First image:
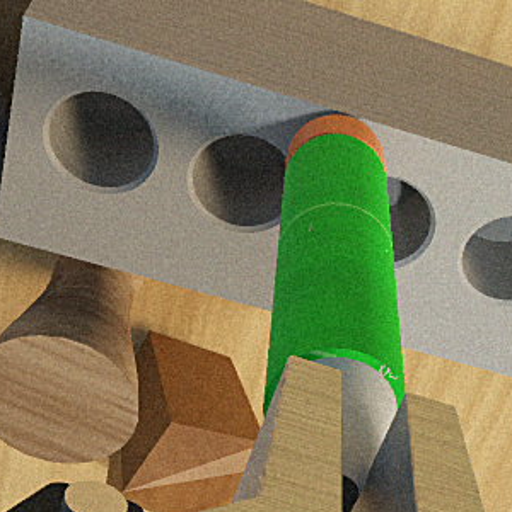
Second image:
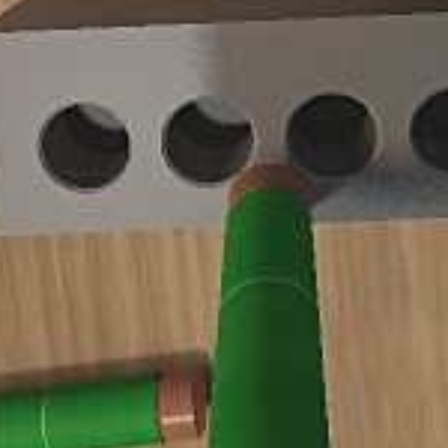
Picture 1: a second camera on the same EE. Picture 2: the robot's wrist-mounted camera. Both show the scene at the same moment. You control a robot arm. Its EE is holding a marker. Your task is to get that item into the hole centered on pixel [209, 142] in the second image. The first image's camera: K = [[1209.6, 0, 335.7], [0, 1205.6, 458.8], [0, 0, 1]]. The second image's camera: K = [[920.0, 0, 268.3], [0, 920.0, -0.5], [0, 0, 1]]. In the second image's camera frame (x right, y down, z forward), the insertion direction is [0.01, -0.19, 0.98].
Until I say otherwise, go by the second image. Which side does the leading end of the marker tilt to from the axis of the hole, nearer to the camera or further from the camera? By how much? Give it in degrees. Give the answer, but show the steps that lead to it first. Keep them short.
If it were straight, the marker would be seen about 23° from end-on
It's seen about 31° from end-on
Its rear end leans 31 - 23 = 8° further from the camera, so its leading end points nearer to the camera
Answer: nearer, 8 degrees
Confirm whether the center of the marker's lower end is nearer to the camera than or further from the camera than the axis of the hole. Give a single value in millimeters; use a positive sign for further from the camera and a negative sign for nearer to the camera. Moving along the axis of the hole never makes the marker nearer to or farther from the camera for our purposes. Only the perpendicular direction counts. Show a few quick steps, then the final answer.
The second image: leading end at [268, 197], hole at [209, 142]
The first image: leading end at [335, 160], hole at [380, 223]
Let g be the gap along the axis, d the offset away from the second image's camera, and s the offset to the right in the second image
s ≈ 13.0 mm
In the second image it looks 8.1 mm out along the axis: 0.34 g + 0.93 d - 0.1 s = 8.1
In the first image it looks -10.1 mm out along the axis: 0.52 g - 0.76 d - 0.38 s = -10.1
Solving: g = 3.2 mm, d = 9.0 mm
Answer: 9.0
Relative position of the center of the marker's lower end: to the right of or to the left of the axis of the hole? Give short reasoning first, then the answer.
Leading end at [268, 197], hole at [209, 142]
Gap along the axis ≈ 3.0 mm
Pushed straight in, it lands at [268, 191]
Its miss has a component of 64.8 px to the right
Scale that way ≈ 4.99 px/mm
Offset = 64.8 / 4.99 = 13.0 mm
Answer: right
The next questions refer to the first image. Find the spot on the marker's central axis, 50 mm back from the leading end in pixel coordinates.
[335, 298]
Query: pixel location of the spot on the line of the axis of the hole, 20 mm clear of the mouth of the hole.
[378, 289]
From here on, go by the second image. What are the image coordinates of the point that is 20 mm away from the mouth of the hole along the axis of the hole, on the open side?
[201, 180]
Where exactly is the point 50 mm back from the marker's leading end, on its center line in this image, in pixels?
[268, 377]
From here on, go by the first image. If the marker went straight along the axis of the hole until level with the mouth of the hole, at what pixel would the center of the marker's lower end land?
[336, 152]
